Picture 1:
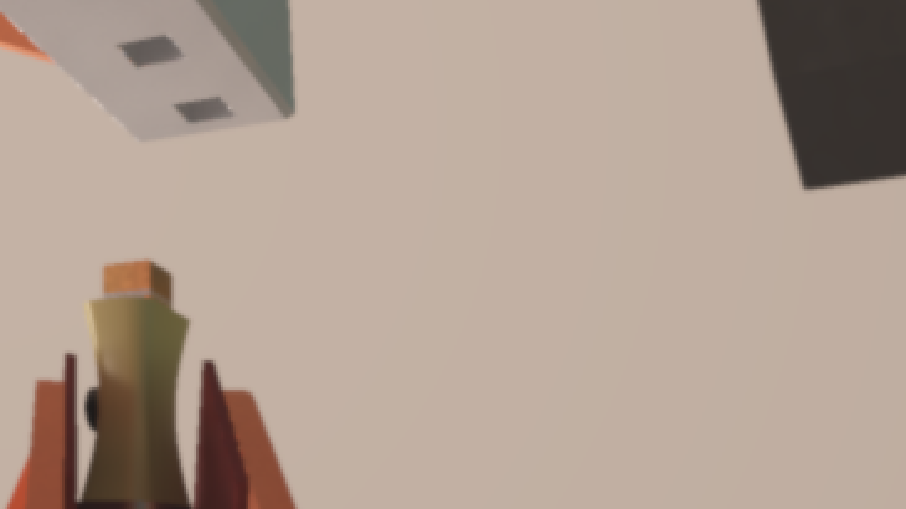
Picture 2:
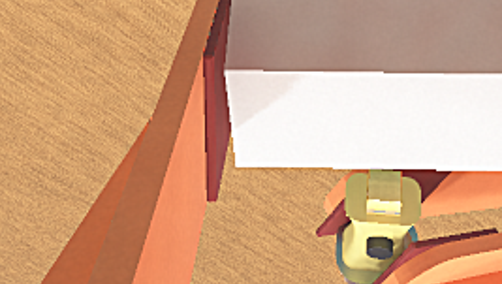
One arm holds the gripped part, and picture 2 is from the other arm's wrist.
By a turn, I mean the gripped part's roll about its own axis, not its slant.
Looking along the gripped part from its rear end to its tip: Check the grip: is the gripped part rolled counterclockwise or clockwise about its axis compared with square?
counterclockwise

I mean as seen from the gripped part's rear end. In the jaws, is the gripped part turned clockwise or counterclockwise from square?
counterclockwise

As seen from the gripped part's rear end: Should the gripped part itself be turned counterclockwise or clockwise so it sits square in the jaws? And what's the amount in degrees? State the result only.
31 deg clockwise

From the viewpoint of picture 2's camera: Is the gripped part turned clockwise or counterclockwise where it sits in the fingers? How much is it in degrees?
31 deg clockwise
